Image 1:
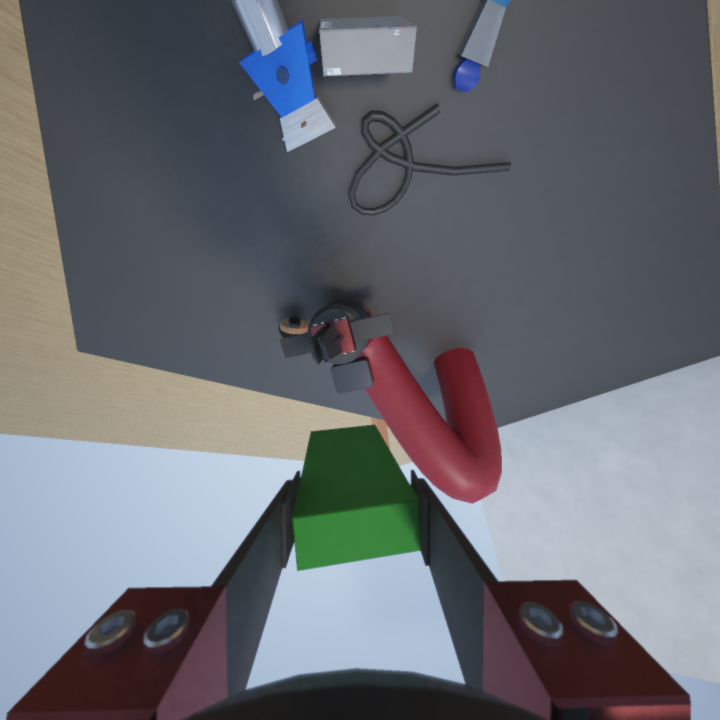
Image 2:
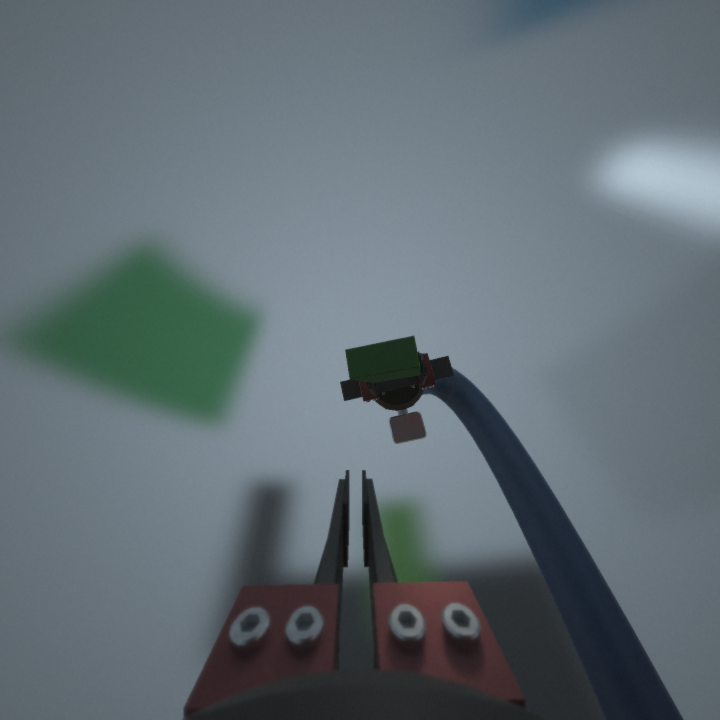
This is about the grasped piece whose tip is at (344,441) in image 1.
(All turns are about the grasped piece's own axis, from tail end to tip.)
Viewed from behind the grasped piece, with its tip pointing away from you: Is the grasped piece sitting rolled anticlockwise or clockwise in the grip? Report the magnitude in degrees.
Anticlockwise, 4 degrees
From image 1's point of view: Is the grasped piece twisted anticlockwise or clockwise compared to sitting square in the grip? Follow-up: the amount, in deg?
Anticlockwise, 4 degrees
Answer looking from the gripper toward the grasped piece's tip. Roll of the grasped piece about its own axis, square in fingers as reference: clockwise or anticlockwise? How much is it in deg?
Anticlockwise, 4 degrees
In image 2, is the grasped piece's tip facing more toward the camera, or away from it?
Toward
